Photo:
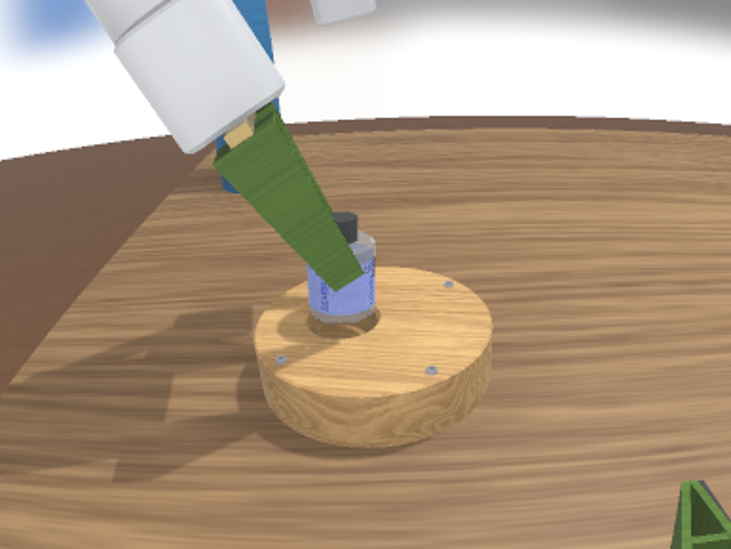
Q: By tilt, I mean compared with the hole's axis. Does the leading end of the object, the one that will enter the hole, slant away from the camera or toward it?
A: toward
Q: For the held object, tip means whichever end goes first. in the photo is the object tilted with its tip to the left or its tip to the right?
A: left
